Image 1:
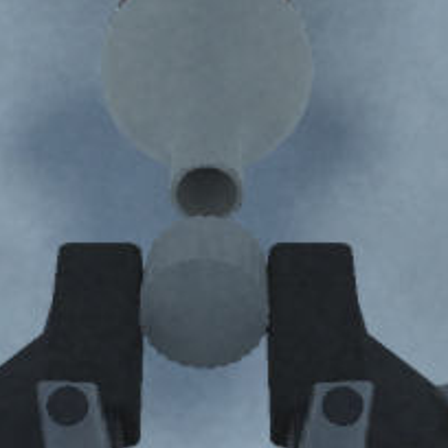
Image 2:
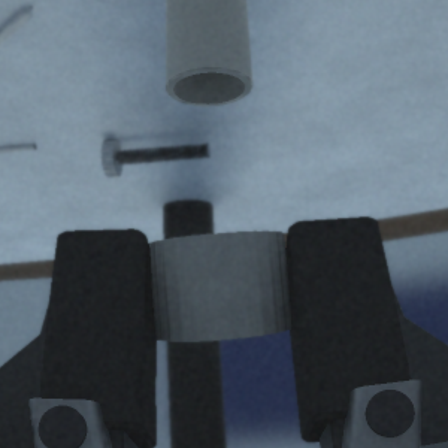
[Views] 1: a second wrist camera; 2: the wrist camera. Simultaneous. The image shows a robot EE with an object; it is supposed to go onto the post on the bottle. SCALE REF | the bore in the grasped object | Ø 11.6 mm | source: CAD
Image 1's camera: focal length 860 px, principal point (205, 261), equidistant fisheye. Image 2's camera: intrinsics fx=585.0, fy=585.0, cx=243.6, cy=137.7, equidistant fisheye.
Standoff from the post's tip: 1.93 cm
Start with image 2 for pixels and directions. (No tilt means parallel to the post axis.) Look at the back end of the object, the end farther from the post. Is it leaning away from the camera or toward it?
Away
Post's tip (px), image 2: (209, 89)
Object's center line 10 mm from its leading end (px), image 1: (203, 310)
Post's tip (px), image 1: (206, 193)
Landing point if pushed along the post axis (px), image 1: (206, 193)
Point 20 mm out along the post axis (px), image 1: (207, 273)
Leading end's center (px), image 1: (206, 269)
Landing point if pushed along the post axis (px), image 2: (210, 89)
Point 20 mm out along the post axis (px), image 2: (216, 244)
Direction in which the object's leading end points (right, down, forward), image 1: [0.03, -0.48, 0.87]
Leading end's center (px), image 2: (216, 239)
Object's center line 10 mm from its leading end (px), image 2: (223, 324)
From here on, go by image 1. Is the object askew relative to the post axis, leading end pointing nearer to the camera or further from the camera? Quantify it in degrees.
Further, 6.5°
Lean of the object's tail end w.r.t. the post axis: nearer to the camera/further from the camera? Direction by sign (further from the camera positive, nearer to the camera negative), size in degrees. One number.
-6.5
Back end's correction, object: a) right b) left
a
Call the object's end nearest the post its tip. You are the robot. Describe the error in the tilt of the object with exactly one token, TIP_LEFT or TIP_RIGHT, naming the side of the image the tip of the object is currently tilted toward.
TIP_RIGHT
